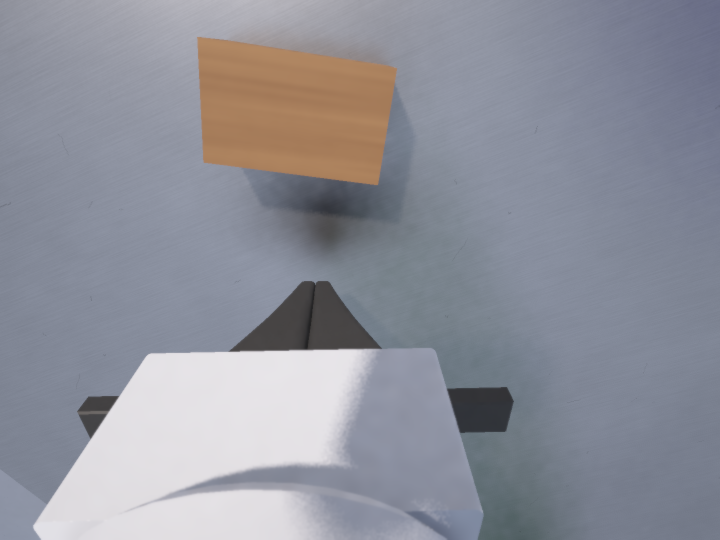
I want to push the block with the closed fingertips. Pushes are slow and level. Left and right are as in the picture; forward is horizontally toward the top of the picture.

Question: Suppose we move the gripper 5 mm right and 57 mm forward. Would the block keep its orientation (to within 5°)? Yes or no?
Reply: No

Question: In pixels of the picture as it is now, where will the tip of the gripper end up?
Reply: [321, 148]

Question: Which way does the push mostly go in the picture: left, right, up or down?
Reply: up
